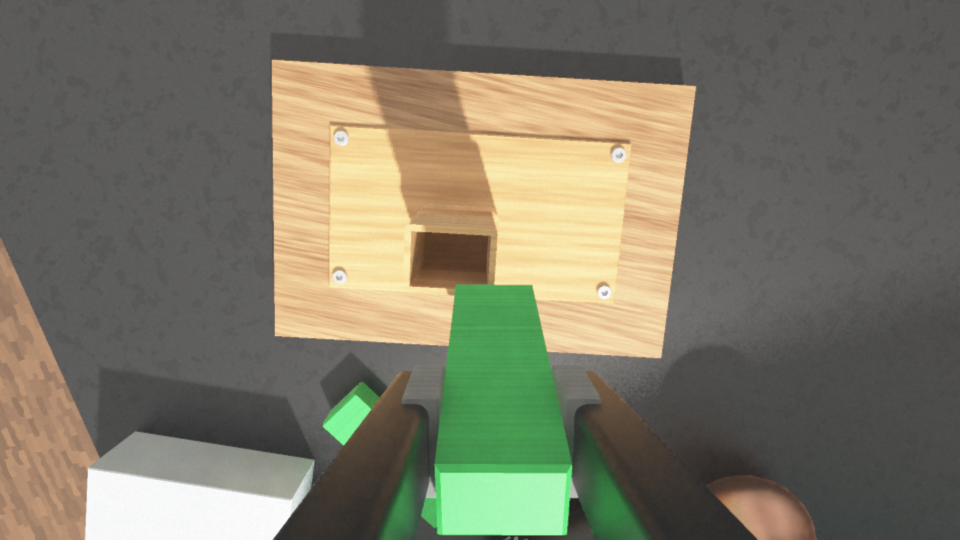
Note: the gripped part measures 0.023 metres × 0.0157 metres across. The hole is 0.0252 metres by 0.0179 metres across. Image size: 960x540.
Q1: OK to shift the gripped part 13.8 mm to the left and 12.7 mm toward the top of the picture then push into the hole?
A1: No. Tilt the gripped part's back end 11° toward the top of the picture, pivoting on its tip. Twist it 3° clockwise, as seen from its back end. Then make that move, and slide it straight in.
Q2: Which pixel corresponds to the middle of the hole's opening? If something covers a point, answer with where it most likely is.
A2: [449, 261]
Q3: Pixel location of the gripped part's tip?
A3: [493, 306]
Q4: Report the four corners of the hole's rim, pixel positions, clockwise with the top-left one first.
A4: [411, 231], [491, 235], [487, 291], [409, 286]
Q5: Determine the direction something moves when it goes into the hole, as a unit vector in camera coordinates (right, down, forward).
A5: [0.00, -0.19, 0.98]
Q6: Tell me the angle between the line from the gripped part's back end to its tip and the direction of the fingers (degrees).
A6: 13°
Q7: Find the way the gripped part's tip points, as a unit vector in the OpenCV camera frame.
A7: [0.00, -0.37, 0.93]
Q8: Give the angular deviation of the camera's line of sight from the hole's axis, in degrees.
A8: 10°
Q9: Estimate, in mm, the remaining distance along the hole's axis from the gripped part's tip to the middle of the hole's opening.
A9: Can't tell exactly from nearly end-on: roughly 1 to 19 mm. A look from the side would settle it.
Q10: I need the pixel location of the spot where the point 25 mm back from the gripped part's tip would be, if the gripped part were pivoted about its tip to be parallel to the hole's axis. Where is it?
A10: [495, 331]
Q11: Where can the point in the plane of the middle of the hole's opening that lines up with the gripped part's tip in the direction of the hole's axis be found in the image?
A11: [493, 300]
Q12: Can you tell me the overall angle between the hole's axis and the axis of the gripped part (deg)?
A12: 11°
